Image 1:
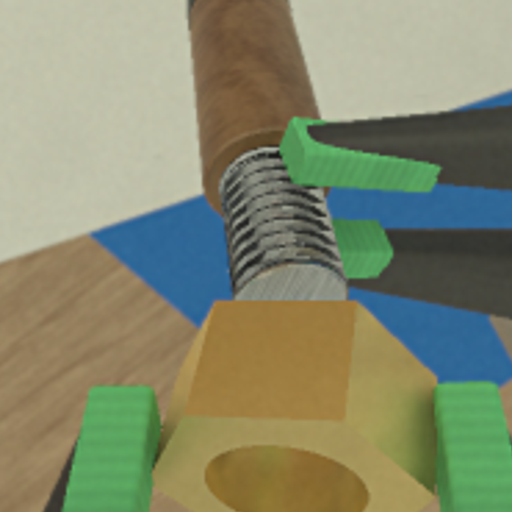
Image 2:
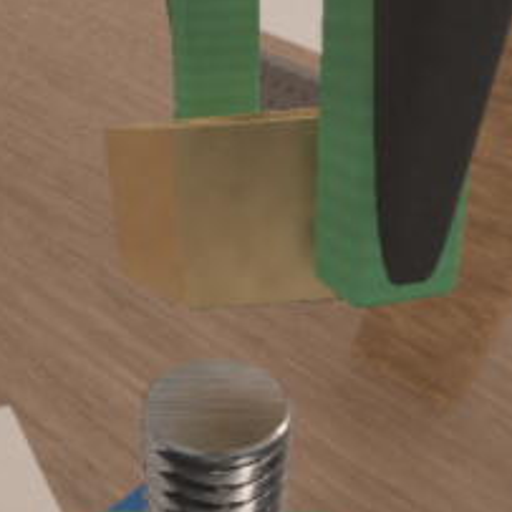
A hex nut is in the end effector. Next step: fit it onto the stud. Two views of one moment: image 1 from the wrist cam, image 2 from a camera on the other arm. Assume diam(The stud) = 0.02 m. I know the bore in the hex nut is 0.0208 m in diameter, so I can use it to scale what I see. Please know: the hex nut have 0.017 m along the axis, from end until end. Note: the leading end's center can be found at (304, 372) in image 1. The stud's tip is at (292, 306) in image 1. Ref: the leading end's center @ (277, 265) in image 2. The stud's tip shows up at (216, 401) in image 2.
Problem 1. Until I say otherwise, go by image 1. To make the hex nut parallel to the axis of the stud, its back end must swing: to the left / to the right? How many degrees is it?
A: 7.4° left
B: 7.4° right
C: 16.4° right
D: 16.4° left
C

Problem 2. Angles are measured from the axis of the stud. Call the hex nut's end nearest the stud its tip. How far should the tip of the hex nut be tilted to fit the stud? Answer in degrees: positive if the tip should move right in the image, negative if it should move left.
-16.4°

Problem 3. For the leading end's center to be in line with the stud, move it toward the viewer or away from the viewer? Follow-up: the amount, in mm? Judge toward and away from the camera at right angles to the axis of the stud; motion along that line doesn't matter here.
away, 7.6 mm

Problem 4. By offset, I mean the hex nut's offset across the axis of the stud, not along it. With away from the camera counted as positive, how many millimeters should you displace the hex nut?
7.6 mm
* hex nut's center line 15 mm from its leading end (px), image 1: (288, 474)
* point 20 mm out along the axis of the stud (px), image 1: (312, 414)
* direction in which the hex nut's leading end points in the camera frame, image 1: [0.12, -0.66, 0.74]
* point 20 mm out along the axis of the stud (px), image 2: (219, 262)
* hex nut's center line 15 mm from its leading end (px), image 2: (269, 134)
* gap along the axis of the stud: 17.9 mm
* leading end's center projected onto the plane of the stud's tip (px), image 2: (269, 385)
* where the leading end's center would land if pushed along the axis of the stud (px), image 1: (286, 276)

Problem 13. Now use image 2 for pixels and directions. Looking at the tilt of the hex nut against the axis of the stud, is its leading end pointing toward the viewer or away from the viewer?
toward
